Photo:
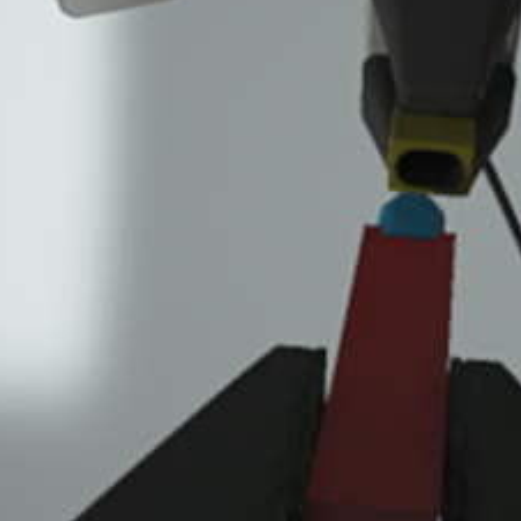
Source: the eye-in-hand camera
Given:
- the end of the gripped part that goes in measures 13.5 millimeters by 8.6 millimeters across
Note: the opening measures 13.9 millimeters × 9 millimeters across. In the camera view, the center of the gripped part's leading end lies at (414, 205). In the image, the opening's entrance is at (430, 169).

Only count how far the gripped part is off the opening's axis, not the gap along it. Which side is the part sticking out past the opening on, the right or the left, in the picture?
left
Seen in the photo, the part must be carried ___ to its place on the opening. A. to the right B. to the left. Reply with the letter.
A
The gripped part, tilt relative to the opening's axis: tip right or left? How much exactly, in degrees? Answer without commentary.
Right, 1°
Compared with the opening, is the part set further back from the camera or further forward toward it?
Further back
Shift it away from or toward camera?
Toward
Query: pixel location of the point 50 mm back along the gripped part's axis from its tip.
(390, 383)
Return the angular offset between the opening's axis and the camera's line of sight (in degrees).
32°
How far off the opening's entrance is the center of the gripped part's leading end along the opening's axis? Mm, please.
5.0 mm
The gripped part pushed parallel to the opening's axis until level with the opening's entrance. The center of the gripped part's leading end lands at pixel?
(415, 191)
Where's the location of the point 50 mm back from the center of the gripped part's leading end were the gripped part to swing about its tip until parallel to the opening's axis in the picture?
(398, 385)
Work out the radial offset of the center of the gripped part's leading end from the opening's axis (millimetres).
6.3 mm
